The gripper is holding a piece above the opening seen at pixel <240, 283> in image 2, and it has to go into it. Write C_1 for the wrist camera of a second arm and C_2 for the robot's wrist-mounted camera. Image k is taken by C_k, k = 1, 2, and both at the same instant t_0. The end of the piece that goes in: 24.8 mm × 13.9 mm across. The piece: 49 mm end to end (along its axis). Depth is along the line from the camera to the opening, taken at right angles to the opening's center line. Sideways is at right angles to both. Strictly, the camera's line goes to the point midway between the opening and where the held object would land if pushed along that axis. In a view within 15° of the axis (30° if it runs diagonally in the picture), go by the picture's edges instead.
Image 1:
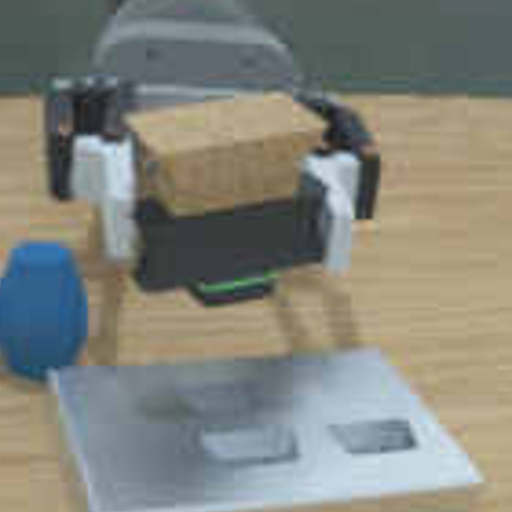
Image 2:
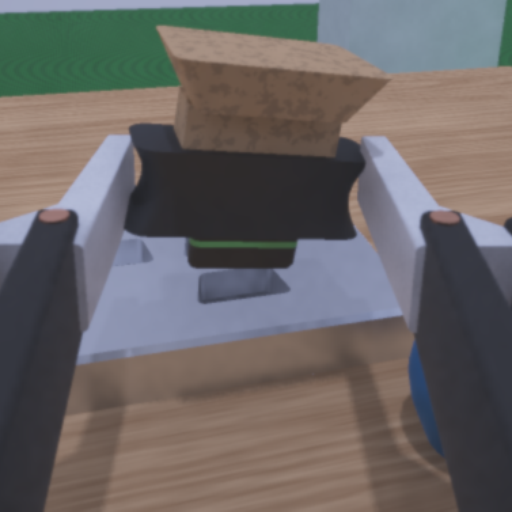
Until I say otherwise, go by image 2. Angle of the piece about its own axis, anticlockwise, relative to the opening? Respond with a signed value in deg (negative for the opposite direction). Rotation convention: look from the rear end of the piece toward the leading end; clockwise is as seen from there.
1
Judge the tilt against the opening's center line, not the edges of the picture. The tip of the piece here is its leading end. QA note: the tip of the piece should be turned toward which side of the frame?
Right
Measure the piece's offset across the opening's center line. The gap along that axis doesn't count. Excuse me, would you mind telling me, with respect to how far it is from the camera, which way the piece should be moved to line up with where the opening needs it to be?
Farther from the camera
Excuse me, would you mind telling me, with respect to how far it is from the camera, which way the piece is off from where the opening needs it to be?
Too near the camera
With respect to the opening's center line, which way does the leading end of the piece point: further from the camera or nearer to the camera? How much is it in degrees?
Nearer, 2°
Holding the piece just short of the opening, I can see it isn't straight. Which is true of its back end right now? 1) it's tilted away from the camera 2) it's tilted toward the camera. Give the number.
1
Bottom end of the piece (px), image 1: (232, 292)
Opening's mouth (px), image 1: (225, 397)
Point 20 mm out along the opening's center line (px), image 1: (234, 330)
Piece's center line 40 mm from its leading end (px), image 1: (225, 152)
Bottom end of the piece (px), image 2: (235, 253)
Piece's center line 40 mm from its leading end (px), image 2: (262, 89)
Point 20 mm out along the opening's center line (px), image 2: (240, 217)
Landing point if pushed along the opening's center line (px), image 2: (234, 329)
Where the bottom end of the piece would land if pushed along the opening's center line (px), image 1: (224, 360)
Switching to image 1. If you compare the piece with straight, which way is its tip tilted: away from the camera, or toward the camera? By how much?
Away from the camera, 3 degrees
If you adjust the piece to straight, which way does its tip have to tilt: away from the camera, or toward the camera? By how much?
Toward the camera, 3 degrees
